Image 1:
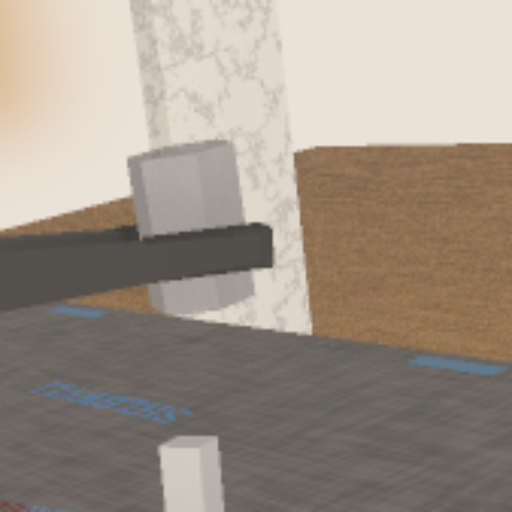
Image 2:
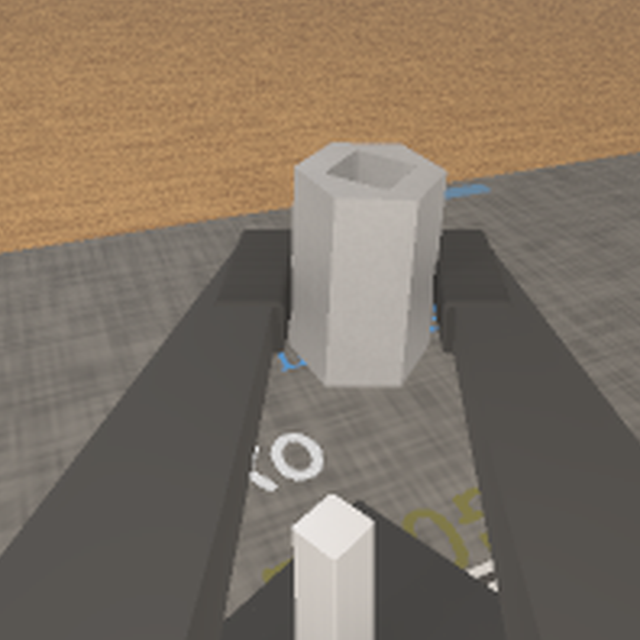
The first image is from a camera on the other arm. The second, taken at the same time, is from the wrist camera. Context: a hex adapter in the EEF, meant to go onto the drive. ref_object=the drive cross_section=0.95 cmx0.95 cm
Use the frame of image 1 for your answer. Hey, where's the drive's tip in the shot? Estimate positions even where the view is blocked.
[188, 441]
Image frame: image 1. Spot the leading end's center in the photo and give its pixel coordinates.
[202, 301]
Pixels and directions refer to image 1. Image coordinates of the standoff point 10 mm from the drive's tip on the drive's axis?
[183, 394]
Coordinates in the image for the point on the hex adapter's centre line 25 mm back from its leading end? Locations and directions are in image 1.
[183, 175]
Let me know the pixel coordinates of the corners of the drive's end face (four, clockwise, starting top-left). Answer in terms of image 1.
[157, 446], [179, 435], [218, 436], [198, 448]
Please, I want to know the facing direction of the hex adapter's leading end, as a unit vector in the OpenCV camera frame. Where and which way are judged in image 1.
[0.17, 0.93, 0.34]
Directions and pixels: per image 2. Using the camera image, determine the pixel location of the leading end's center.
[359, 345]
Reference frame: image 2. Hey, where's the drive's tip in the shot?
[333, 525]
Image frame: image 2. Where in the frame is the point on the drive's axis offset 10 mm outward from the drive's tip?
[332, 472]
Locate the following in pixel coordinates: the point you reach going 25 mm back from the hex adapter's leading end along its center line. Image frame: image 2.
[369, 200]
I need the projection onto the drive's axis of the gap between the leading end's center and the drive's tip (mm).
29 mm
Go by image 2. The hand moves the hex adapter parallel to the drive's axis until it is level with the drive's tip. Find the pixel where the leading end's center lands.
[359, 500]
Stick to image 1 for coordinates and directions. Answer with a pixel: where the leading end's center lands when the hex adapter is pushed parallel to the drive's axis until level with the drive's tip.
[215, 442]
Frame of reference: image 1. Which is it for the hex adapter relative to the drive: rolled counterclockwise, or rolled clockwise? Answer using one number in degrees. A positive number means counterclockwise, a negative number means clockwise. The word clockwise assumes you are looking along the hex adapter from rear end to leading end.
14.3
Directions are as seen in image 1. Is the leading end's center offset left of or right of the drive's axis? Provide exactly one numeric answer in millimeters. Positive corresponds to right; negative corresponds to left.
6
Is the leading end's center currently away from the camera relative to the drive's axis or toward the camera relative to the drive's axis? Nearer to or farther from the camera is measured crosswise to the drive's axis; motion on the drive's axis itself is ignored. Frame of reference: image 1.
Toward
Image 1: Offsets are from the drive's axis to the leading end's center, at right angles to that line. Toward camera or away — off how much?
3 mm toward the camera.
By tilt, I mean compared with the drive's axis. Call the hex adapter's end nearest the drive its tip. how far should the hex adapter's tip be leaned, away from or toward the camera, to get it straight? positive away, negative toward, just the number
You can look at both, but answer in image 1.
-4.3°
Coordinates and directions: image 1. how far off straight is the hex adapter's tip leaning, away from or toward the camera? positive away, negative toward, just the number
+4.3°
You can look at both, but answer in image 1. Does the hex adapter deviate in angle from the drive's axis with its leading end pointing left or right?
Right
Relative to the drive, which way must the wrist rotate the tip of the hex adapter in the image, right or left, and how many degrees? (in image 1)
Left, 3.5 degrees
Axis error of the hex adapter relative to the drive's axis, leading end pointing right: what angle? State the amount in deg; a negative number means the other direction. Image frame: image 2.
-3.3
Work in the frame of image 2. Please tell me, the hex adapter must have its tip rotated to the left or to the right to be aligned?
To the right.
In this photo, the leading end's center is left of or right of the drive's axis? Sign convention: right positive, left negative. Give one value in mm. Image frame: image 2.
4
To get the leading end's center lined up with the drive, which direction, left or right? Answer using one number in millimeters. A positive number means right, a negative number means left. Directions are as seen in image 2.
-4
